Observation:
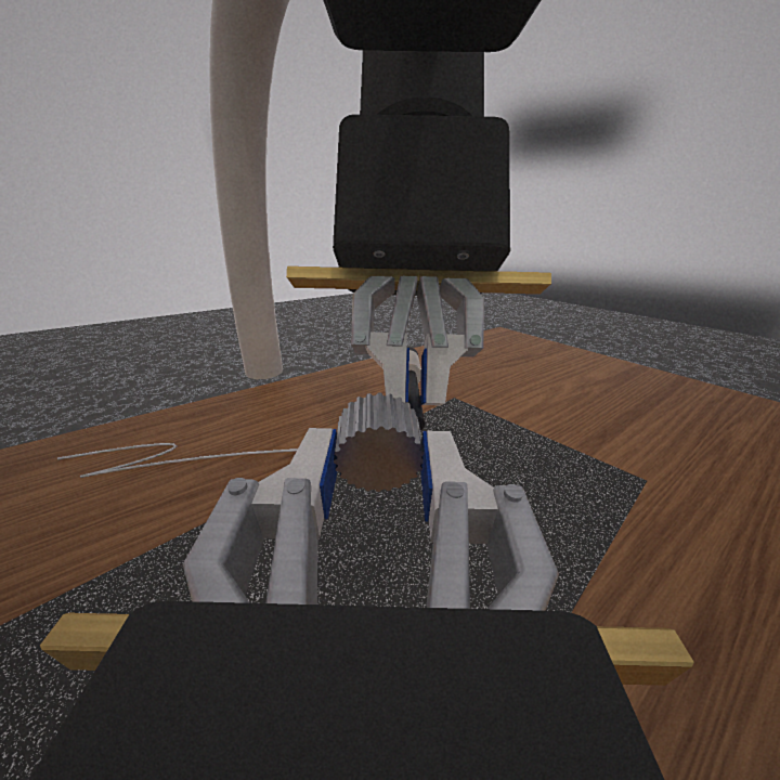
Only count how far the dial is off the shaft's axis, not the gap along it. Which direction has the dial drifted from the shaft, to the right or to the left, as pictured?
It has drifted to the left.
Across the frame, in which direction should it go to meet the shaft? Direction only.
right
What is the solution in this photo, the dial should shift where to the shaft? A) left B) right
B
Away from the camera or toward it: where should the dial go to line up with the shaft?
Away from it
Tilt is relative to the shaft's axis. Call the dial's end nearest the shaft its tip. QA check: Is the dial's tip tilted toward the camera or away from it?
The tip is tilted 13° toward the camera.
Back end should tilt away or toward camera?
toward
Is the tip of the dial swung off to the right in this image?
No.
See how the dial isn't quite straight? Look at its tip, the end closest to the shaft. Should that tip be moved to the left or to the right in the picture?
Right
